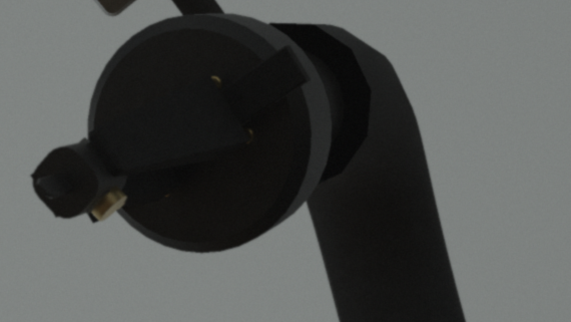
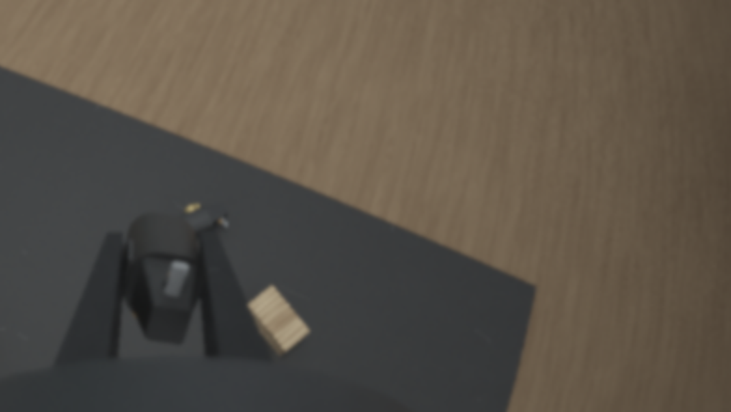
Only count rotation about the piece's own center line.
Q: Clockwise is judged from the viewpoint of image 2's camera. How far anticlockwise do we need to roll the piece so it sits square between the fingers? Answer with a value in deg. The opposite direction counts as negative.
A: 13

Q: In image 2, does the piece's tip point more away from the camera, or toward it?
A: Away

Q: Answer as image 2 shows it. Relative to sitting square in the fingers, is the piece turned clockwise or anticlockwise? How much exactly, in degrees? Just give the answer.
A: 13° clockwise
